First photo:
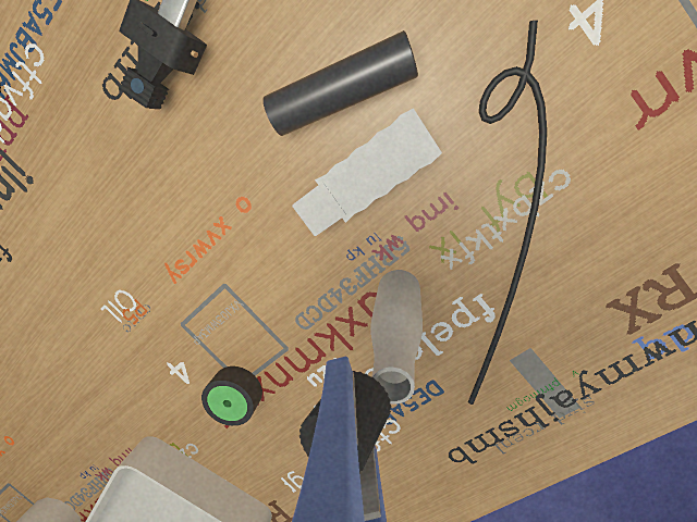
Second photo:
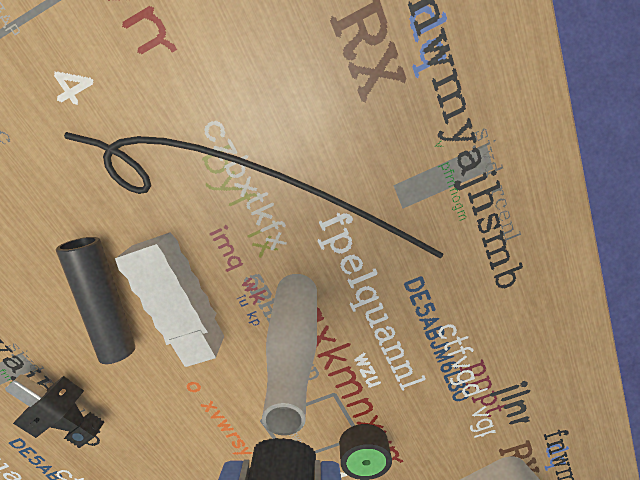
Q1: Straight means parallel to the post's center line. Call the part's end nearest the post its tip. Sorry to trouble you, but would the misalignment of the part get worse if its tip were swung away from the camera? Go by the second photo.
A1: No
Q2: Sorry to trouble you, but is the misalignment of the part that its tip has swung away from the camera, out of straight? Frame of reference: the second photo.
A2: No
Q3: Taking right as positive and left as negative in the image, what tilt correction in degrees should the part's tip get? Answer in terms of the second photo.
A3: -2°
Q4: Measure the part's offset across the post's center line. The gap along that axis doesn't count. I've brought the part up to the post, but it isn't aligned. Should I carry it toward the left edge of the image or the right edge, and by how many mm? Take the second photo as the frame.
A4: The left edge, 1.7 mm
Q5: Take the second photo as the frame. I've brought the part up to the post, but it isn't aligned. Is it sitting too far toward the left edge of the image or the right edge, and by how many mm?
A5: The right edge, 1.7 mm
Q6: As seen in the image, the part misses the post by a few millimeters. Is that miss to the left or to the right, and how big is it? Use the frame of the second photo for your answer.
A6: To the right, 1.7 mm
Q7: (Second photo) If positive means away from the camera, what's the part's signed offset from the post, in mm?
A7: +12.2 mm
